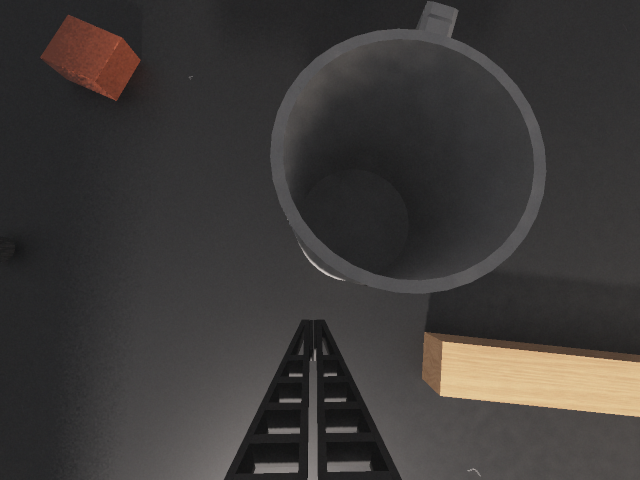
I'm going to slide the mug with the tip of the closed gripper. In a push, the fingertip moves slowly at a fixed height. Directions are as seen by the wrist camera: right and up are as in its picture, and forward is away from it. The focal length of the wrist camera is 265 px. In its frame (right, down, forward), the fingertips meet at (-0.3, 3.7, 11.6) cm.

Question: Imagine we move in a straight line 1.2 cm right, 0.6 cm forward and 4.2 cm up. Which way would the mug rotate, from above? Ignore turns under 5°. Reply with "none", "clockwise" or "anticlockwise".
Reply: clockwise

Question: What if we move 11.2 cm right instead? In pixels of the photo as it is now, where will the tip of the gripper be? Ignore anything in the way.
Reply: (569, 325)

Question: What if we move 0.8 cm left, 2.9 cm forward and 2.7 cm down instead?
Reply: (300, 357)

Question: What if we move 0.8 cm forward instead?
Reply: (313, 320)

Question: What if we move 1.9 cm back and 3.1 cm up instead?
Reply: (311, 256)

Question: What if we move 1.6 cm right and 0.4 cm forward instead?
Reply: (349, 323)

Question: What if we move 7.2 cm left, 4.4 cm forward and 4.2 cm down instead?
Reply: (195, 372)
